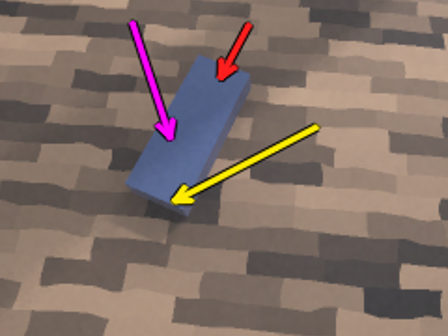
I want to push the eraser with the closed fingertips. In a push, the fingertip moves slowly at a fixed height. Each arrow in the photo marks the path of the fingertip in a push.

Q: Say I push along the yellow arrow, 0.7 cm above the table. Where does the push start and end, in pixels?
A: From [316, 127] to [174, 200]

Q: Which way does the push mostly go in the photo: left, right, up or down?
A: left

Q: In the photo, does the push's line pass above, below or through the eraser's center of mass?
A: Below it

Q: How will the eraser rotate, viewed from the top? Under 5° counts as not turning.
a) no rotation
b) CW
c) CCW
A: b
